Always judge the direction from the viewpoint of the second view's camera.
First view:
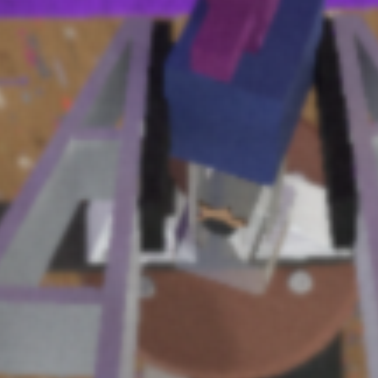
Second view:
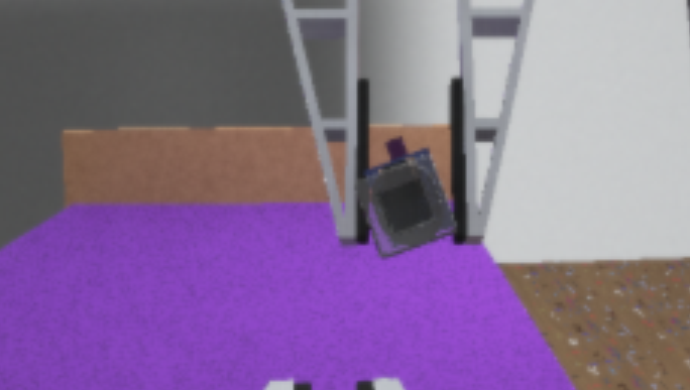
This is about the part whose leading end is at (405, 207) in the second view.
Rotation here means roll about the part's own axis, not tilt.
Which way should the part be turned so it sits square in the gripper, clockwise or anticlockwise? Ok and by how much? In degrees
Clockwise, 20.2 deg
